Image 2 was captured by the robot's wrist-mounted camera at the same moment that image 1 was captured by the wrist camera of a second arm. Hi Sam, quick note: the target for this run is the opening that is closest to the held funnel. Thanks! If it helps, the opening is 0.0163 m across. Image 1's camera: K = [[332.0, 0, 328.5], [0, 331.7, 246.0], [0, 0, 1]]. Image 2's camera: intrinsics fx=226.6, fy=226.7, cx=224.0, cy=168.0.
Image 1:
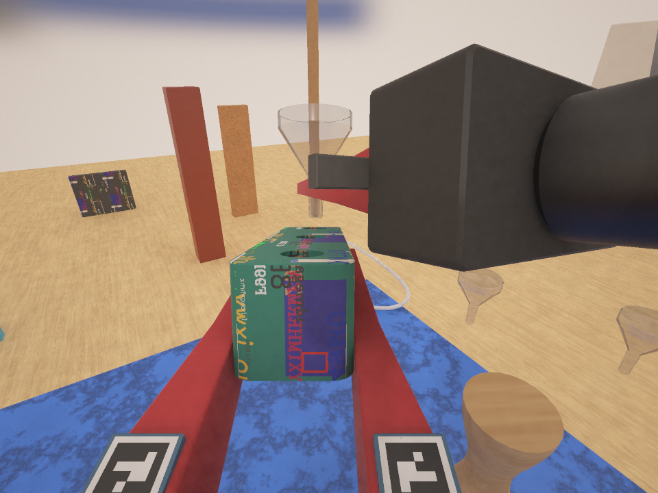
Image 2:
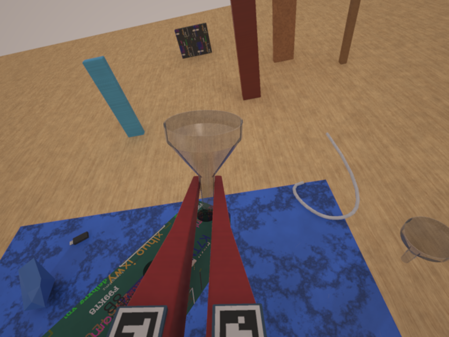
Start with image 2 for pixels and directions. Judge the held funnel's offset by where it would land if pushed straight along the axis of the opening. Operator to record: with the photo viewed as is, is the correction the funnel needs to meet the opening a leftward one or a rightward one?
Leftward
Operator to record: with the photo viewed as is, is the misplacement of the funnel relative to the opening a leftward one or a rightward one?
Rightward
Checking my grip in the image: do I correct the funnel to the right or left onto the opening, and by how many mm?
Left, 1.8 mm
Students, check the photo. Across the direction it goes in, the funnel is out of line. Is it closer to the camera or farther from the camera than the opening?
Farther
